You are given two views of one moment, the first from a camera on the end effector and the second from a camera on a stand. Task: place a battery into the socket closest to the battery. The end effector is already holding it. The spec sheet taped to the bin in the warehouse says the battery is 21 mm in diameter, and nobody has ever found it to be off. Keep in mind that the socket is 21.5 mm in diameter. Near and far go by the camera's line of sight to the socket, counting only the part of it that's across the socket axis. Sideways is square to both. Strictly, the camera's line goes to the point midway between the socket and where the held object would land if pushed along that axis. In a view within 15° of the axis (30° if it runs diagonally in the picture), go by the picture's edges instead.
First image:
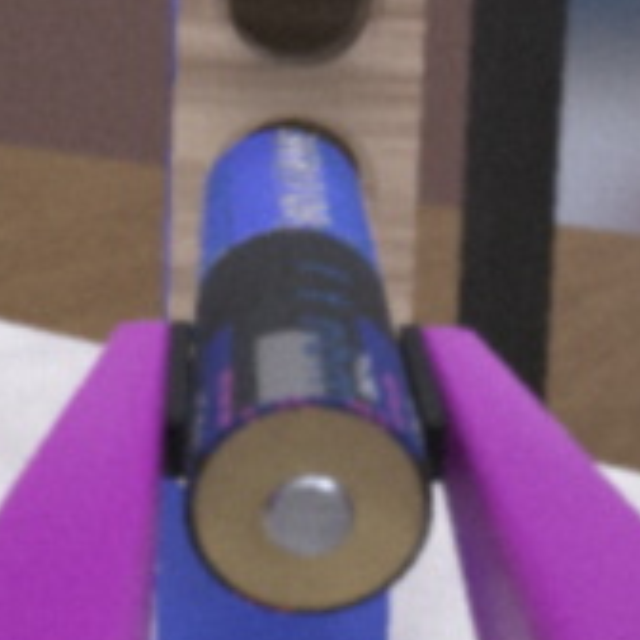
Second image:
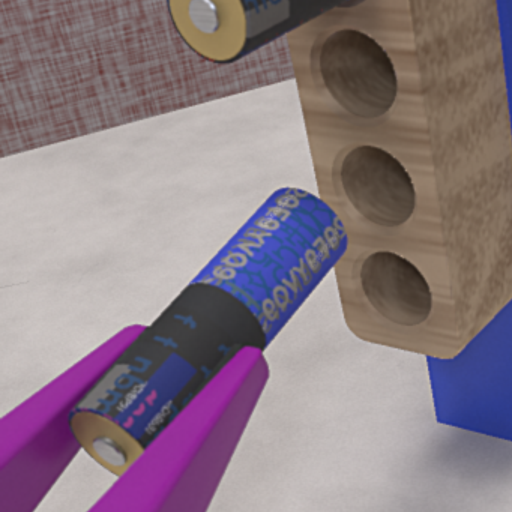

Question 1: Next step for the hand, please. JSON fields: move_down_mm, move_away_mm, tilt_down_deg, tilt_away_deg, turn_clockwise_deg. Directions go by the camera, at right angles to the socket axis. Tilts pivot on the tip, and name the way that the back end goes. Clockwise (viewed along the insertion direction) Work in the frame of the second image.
{"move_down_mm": 2.8, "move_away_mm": -0.4, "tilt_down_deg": -10, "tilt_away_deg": -5, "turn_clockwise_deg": 0}
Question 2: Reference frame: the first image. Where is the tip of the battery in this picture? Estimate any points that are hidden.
[281, 205]
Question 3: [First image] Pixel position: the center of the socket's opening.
[292, 192]
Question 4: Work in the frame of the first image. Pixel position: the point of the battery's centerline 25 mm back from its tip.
[288, 285]
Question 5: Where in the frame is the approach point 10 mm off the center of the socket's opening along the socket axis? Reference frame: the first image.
[293, 204]
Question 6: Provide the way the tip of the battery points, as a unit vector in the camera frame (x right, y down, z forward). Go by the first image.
[0.00, -0.29, 0.96]
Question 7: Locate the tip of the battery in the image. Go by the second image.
[308, 223]
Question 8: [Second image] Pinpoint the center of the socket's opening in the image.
[373, 189]
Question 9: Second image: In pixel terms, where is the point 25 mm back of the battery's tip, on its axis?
[245, 295]
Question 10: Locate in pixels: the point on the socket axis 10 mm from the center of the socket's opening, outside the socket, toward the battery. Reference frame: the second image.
[349, 207]
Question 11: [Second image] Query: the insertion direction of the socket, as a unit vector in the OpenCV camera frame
[0.50, -0.47, 0.73]
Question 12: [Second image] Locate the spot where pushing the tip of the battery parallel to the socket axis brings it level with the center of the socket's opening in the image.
[365, 180]
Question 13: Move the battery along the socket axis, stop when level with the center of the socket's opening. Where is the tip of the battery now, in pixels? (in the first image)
[279, 178]
